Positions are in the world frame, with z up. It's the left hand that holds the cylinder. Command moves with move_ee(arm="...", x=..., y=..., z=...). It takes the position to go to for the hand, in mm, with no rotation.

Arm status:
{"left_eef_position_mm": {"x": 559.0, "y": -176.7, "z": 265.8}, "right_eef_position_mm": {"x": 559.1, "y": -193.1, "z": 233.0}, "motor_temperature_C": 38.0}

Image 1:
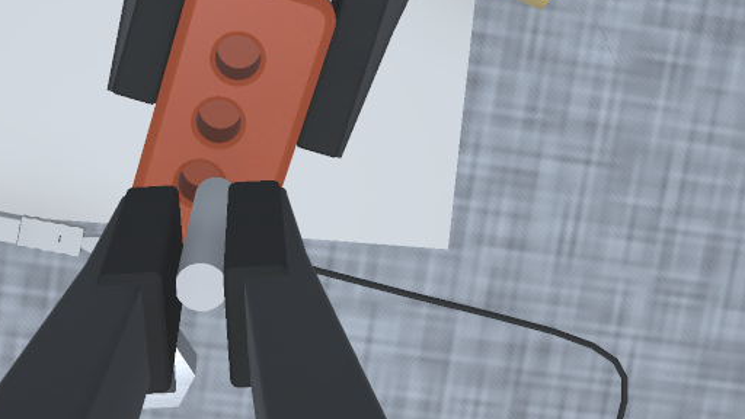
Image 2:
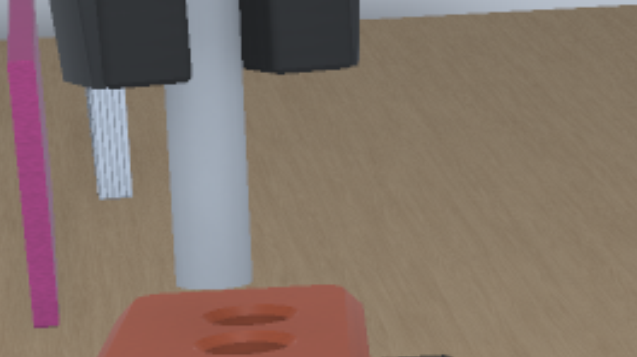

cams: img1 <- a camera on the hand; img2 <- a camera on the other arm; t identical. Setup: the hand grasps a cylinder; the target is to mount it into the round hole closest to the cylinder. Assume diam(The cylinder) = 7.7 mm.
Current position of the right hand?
{"x": 559.1, "y": -193.1, "z": 233.0}
